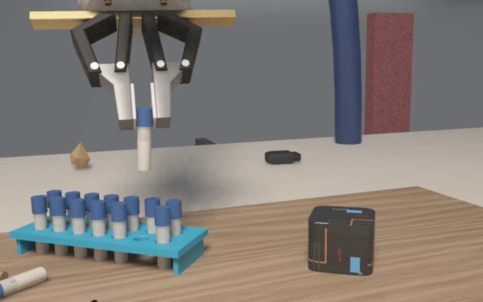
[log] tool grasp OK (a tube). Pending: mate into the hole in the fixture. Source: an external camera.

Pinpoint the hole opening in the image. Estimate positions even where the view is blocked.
(141, 238)
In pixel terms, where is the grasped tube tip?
(144, 169)
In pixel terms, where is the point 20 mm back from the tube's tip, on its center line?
(144, 137)
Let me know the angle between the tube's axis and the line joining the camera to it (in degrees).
79
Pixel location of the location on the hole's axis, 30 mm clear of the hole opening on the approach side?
(139, 190)
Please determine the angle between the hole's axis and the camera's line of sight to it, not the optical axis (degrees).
72
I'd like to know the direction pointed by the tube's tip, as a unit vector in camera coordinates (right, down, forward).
[-0.04, 0.99, 0.15]
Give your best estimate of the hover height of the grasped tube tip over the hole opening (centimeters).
4.28
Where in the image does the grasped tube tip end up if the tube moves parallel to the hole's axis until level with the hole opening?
(147, 237)
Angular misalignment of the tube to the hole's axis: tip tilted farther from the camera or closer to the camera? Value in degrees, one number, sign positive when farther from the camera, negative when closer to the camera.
0
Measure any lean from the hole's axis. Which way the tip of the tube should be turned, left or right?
It should be turned to the right.
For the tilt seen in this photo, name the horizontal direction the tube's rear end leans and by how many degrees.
Right, 3°
